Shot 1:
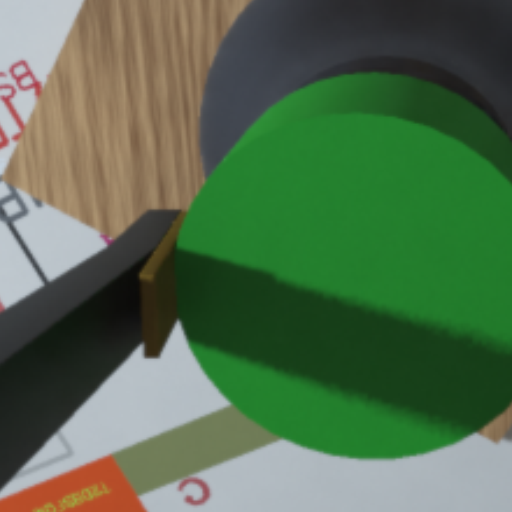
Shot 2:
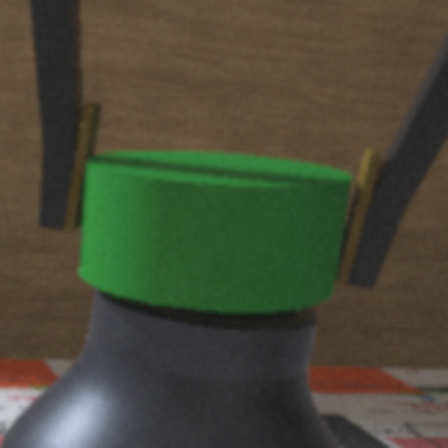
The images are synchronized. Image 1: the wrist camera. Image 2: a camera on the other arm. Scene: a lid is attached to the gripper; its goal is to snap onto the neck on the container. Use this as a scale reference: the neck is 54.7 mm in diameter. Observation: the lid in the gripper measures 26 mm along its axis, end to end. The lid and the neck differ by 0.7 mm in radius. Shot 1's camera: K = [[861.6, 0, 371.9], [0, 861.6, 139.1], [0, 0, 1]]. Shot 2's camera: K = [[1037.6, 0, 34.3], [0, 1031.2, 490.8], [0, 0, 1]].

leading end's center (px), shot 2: (204, 280)
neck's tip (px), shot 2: (206, 296)
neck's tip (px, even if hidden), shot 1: (383, 210)

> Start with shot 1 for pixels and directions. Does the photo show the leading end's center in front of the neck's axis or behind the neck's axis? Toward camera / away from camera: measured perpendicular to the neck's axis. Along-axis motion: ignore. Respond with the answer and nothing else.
behind

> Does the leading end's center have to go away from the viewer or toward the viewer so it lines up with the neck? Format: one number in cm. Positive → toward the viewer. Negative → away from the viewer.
+0.25
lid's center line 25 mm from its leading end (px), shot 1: (361, 293)
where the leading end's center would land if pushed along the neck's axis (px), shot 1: (377, 221)
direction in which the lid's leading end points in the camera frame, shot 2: [-0.05, 0.91, 0.41]
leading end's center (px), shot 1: (376, 230)
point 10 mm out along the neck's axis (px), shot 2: (213, 255)
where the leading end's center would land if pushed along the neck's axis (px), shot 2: (201, 298)
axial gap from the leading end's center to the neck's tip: 0.44 cm

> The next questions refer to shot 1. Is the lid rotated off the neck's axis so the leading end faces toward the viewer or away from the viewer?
toward
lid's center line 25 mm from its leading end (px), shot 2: (216, 172)

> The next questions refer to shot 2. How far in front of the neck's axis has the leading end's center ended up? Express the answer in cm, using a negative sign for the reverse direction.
+0.24

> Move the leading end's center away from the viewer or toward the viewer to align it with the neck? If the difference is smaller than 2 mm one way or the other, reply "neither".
away
